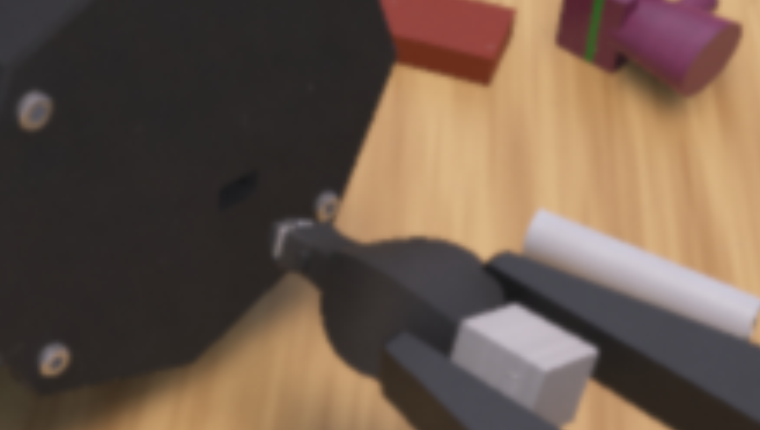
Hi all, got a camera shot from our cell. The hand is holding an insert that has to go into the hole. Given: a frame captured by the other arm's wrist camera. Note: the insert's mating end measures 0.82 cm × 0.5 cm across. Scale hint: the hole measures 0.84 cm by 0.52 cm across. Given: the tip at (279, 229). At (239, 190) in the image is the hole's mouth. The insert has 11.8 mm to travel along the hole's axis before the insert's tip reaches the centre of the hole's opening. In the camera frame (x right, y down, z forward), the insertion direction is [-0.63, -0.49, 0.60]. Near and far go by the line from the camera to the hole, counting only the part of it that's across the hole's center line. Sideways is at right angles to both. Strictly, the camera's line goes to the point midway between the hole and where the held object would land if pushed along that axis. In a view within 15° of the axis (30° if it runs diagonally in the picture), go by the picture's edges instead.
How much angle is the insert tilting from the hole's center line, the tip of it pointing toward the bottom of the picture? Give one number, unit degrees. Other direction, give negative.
5

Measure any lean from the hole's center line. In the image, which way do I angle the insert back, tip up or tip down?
Tip up

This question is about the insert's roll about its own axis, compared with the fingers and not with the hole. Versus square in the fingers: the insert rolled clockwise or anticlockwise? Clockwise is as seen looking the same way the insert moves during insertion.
Clockwise

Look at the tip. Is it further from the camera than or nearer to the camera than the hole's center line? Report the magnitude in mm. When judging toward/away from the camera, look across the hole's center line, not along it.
Nearer, 1.6 mm

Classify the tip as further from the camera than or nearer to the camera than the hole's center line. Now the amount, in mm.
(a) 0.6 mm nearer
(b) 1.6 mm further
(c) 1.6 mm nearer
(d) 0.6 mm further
c

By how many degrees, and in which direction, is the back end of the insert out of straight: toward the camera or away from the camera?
3°, toward the camera

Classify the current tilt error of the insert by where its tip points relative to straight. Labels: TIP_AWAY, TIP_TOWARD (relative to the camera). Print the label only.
TIP_AWAY

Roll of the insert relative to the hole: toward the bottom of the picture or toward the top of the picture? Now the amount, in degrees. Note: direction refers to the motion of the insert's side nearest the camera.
Hard to tell from this view: somewhere between 40 deg up and 11 deg up. A closer look or another angle would help.

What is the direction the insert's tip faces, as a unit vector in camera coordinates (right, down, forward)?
[-0.66, -0.40, 0.63]

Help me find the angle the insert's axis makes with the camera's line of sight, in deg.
54 deg

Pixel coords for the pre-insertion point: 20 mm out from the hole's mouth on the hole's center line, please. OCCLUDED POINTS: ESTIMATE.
(323, 254)

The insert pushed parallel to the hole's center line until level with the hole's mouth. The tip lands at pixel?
(230, 192)
